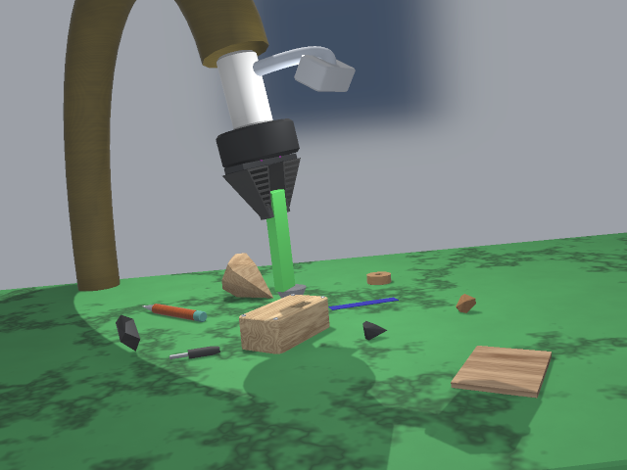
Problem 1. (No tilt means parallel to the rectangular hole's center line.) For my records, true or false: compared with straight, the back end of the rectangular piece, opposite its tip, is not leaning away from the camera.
True
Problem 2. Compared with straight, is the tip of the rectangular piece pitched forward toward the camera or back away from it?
The tip is pitched back away from the camera.
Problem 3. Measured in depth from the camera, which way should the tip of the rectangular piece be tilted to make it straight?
Toward the camera
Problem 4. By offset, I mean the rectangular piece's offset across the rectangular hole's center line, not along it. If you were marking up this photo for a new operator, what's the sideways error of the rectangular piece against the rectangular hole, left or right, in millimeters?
Left, 15.1 mm
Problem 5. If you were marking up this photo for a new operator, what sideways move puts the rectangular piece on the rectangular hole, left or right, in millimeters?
Right, 15.1 mm
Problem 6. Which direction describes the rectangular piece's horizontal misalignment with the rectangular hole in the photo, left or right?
Left
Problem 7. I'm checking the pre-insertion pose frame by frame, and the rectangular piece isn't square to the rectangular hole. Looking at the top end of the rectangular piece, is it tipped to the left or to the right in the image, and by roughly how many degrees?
To the left, about 1.6°
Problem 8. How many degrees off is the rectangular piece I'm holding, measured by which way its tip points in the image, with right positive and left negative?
1.6°
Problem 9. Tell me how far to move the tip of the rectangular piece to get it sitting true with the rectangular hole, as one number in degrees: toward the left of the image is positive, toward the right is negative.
1.6°
